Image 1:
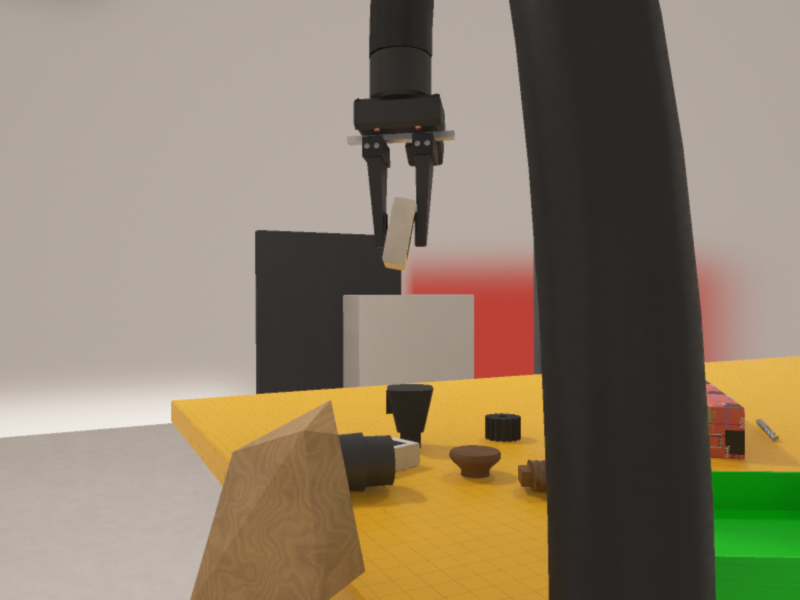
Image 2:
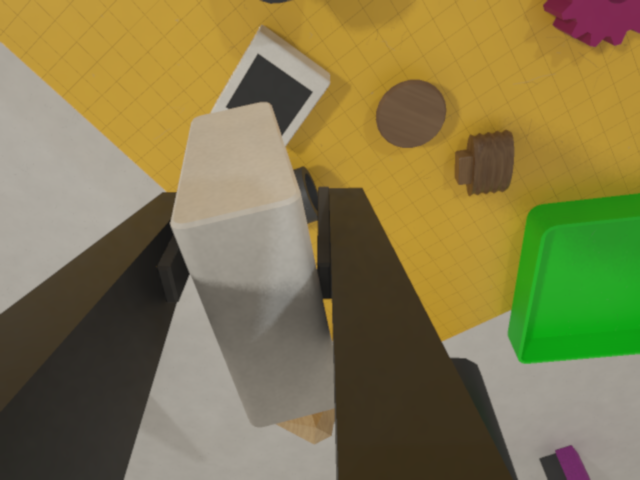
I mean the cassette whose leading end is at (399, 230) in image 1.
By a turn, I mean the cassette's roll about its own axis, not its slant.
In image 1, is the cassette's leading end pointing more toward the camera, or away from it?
Toward
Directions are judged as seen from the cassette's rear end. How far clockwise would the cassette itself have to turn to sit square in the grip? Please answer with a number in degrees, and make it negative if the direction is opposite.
11
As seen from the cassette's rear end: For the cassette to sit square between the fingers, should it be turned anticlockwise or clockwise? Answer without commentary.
Clockwise
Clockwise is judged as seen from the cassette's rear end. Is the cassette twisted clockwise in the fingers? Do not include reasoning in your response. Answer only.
No
